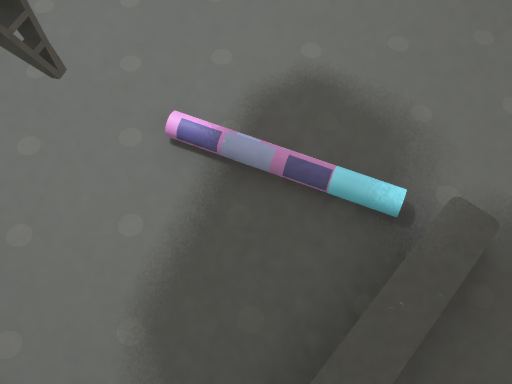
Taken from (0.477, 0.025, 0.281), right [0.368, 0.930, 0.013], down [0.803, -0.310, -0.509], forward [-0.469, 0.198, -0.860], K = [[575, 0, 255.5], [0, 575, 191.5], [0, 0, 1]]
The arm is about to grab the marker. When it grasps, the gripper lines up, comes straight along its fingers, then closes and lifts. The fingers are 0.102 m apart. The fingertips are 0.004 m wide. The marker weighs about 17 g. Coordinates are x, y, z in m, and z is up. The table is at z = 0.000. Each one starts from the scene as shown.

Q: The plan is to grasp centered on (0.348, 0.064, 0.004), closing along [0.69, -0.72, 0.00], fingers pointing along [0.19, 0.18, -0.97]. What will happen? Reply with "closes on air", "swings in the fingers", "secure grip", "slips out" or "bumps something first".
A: bumps something first

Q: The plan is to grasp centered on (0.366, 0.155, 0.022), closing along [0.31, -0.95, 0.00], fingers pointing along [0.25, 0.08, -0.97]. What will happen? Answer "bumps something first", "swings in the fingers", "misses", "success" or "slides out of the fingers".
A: misses
